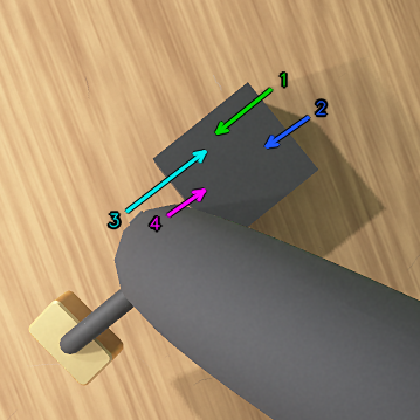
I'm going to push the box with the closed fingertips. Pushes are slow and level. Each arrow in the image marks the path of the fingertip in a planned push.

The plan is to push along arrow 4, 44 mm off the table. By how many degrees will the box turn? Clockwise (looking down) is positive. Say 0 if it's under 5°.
0
